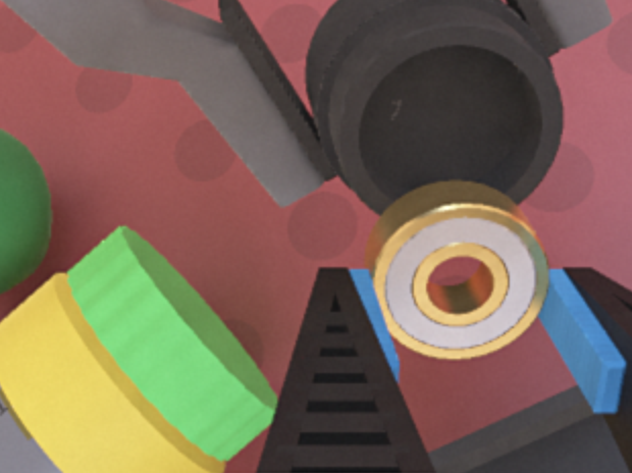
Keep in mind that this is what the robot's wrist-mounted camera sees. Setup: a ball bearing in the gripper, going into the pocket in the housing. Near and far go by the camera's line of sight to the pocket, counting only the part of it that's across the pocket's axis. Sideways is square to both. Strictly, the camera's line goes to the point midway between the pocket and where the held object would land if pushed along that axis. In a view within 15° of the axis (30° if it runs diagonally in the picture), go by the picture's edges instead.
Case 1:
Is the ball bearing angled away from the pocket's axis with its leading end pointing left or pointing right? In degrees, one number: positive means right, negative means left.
+1
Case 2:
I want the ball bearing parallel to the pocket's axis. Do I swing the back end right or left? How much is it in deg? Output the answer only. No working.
1° right
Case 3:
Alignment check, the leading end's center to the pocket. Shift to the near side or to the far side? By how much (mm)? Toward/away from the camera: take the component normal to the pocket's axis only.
15 mm to the near side
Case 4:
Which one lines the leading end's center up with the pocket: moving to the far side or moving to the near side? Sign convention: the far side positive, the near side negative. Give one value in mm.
-15
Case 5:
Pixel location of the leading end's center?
(449, 257)
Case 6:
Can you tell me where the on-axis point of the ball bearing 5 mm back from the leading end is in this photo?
(456, 277)
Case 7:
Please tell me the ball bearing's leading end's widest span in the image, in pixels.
172
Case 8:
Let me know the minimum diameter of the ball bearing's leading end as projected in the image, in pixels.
147
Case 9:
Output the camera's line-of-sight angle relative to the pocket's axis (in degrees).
25
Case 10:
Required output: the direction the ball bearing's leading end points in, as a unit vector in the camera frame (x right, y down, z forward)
[0.04, -0.40, 0.92]
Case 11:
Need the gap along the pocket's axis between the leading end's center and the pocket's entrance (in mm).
0
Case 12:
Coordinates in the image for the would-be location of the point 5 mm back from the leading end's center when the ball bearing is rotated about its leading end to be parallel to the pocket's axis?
(458, 277)
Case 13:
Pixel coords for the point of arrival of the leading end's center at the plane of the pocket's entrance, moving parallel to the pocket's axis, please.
(448, 256)
